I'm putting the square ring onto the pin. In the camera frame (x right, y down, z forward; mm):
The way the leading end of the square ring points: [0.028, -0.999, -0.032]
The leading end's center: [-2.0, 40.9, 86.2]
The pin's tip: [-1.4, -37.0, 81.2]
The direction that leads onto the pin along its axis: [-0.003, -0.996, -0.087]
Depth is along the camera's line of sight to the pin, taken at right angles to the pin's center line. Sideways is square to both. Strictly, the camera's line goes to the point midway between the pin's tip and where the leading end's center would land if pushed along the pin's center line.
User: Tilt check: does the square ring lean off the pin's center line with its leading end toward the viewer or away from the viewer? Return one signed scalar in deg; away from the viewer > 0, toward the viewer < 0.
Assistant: 3
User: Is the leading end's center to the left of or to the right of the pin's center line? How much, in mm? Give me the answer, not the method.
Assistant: 1.0 mm left
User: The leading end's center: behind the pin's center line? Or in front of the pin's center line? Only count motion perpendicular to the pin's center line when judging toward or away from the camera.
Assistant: in front
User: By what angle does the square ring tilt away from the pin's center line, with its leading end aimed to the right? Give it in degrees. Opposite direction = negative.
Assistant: 2
